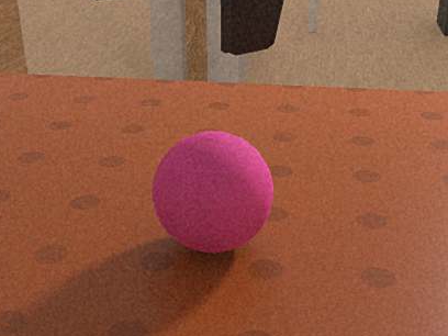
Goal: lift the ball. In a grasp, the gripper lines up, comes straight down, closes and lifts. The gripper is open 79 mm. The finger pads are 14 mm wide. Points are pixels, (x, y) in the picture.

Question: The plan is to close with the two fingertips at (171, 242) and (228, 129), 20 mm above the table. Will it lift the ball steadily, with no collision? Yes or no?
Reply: Yes
